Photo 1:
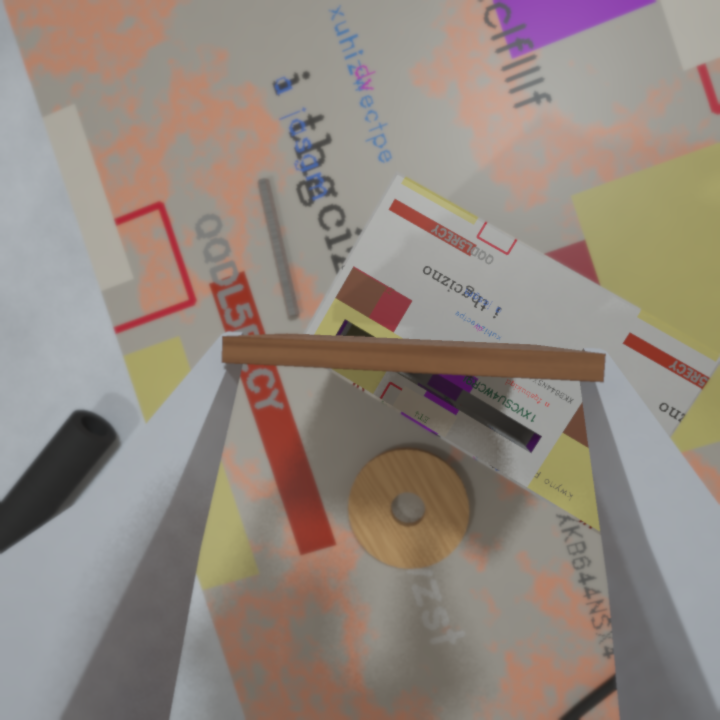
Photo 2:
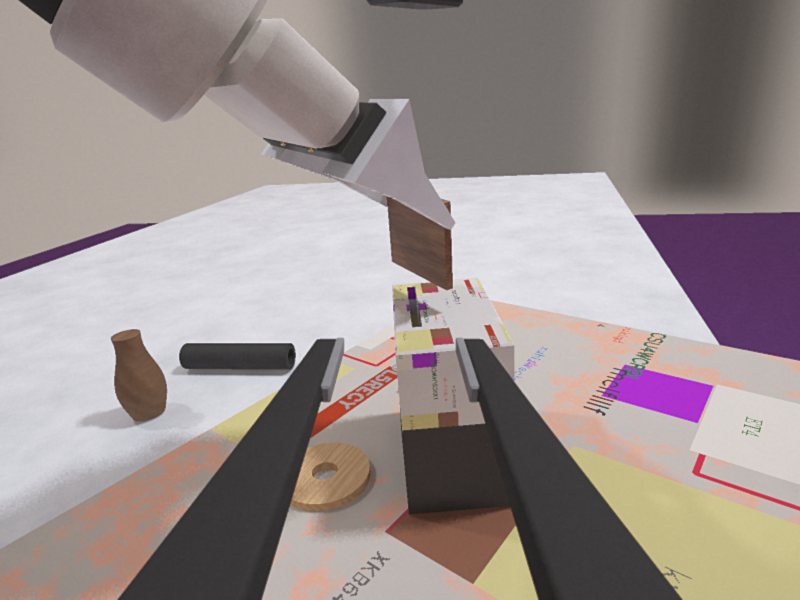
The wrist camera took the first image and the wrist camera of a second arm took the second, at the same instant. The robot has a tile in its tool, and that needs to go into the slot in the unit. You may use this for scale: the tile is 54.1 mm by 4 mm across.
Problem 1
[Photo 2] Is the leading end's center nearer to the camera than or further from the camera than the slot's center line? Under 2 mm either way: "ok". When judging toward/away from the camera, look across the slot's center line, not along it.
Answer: Further
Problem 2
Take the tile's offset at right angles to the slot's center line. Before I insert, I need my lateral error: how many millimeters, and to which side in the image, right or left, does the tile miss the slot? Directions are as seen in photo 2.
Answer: 4.3 mm, right
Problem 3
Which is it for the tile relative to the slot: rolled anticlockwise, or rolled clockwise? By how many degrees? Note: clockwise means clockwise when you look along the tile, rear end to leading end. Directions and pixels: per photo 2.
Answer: 28° anticlockwise
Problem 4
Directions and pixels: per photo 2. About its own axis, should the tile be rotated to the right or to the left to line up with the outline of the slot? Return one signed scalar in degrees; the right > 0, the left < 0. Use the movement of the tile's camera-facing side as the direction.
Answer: -28
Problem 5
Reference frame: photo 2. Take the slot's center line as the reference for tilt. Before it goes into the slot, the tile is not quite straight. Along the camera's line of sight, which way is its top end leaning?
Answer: Toward the camera
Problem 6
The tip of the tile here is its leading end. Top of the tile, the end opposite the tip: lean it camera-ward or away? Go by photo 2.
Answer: Away
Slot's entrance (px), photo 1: (436, 385)
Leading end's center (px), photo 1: (408, 347)
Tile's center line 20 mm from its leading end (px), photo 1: (407, 351)
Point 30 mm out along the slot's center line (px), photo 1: (439, 399)
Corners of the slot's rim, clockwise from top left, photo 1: (344, 318), (542, 436), (531, 453), (335, 335)
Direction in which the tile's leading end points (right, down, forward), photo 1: [0.09, -0.06, 0.99]
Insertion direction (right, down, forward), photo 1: [0.12, -0.05, 0.99]
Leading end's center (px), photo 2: (420, 274)
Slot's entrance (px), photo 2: (413, 305)
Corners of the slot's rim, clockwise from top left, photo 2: (406, 287), (415, 286), (422, 326), (411, 327)
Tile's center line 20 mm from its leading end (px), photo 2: (417, 237)
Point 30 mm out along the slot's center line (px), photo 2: (409, 248)
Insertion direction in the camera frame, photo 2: [0.08, 0.93, 0.37]
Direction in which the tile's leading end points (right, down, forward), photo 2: [0.07, 0.91, 0.40]
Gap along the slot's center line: 12.7 mm
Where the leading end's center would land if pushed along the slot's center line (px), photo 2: (421, 297)
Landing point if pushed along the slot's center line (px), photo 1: (409, 346)
